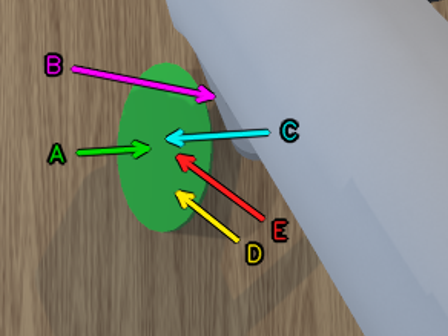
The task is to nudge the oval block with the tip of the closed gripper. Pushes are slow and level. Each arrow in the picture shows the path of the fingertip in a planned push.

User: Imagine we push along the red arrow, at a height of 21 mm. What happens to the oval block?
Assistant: It slides along with almost no turn.
